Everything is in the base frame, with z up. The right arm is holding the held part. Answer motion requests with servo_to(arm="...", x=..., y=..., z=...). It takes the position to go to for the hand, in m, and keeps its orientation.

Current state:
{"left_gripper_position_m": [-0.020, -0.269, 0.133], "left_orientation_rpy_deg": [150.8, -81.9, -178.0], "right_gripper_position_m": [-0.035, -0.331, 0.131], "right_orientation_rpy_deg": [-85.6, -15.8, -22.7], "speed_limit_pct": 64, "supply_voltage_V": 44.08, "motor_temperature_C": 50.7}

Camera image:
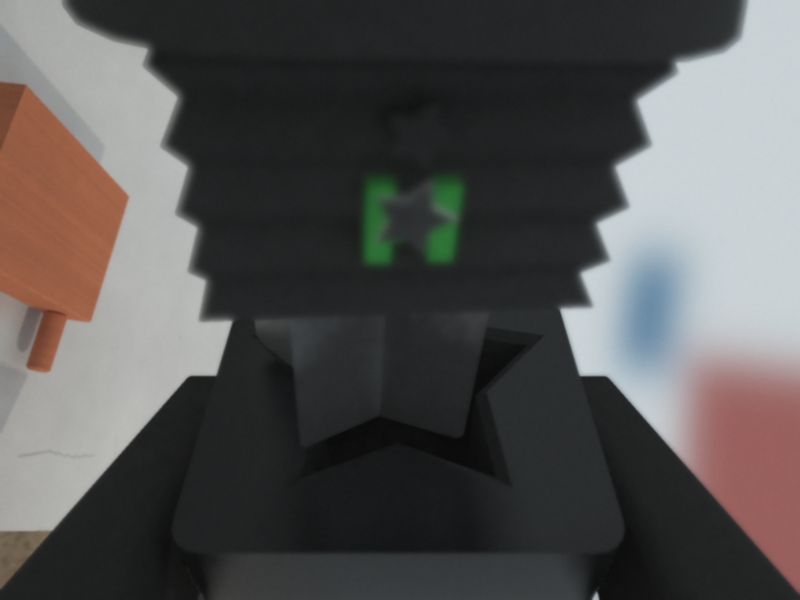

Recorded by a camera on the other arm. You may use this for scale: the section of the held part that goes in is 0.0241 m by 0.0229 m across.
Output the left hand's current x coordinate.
-0.020 m
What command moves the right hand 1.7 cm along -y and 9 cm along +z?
servo_to(arm="right", x=-0.035, y=-0.348, z=0.221)
